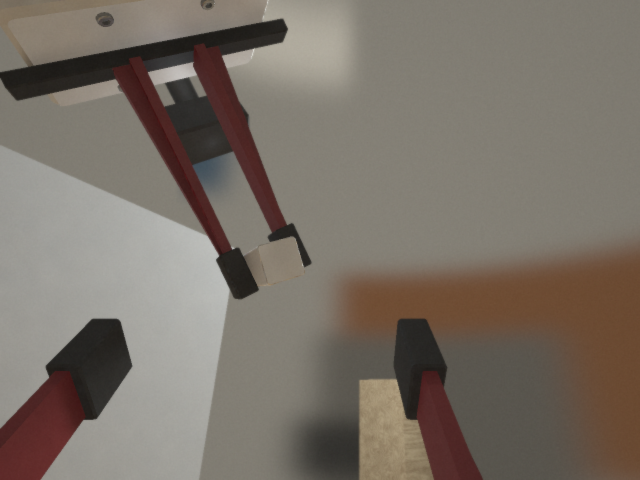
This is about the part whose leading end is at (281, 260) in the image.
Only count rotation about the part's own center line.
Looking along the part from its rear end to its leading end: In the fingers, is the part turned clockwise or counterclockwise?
Counterclockwise
